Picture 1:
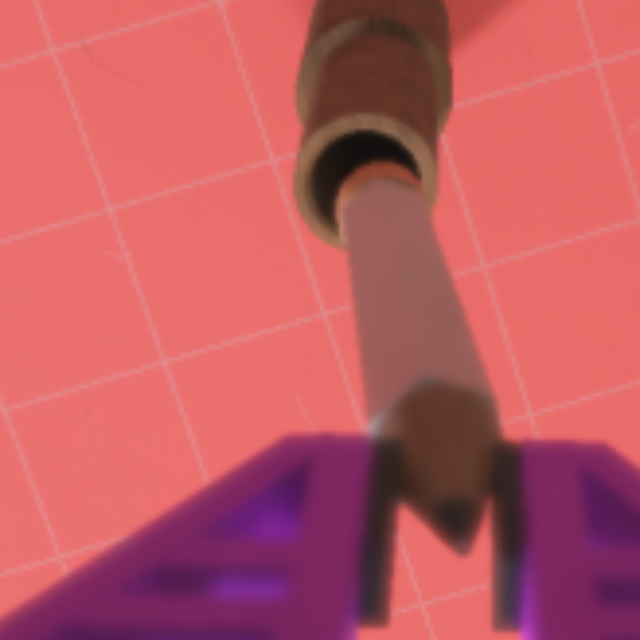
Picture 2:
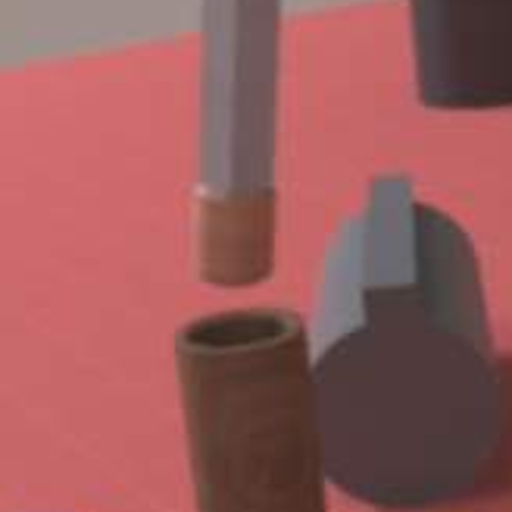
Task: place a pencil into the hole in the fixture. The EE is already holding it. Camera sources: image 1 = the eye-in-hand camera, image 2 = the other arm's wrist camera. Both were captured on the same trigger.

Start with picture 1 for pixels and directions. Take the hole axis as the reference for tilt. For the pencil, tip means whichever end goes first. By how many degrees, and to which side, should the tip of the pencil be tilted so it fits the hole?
2.6° to the right
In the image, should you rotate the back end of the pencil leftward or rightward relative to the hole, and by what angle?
Leftward, 2.6°
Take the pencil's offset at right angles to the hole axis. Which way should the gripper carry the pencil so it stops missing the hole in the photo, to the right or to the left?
It should carry it to the left.
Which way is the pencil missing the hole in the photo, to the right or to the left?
It's missing it to the right.
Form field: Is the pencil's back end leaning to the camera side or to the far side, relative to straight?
The back end leans 8.5° to the camera side.
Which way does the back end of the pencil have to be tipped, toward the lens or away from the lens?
Away from the lens
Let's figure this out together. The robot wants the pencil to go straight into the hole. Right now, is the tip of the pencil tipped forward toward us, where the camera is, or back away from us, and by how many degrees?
Back away from us, 8.5 degrees.
